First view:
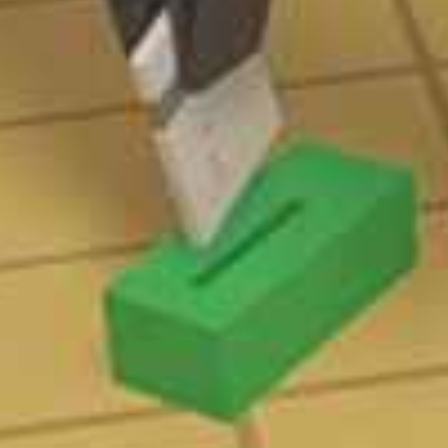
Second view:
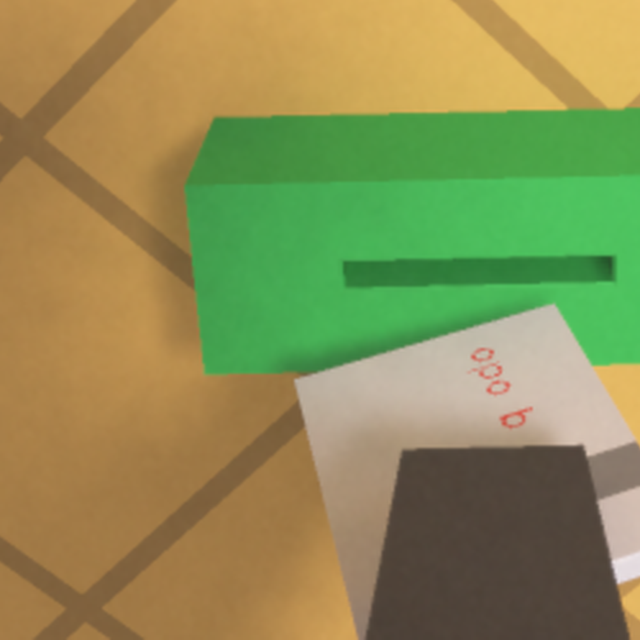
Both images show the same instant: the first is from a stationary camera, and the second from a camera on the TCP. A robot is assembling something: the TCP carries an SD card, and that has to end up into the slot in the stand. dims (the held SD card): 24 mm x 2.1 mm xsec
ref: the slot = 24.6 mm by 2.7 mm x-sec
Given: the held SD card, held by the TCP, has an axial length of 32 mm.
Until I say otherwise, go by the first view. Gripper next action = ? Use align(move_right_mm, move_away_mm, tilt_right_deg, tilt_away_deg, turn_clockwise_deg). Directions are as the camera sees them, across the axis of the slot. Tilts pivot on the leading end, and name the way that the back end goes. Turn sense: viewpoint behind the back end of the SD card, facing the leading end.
align(0.8, -6.5, 9, 11, 8)
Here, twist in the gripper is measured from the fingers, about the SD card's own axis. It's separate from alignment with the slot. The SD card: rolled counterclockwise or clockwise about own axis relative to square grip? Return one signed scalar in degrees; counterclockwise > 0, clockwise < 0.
+8.0
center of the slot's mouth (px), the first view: (248, 241)
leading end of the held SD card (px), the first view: (237, 184)
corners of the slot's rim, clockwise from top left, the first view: (185, 282), (293, 196), (309, 201), (201, 287)
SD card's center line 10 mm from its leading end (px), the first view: (220, 129)
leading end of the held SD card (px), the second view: (428, 349)
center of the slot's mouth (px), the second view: (478, 273)
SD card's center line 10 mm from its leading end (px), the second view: (455, 414)
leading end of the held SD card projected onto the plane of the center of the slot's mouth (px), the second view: (429, 319)
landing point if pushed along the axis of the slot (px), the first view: (240, 216)
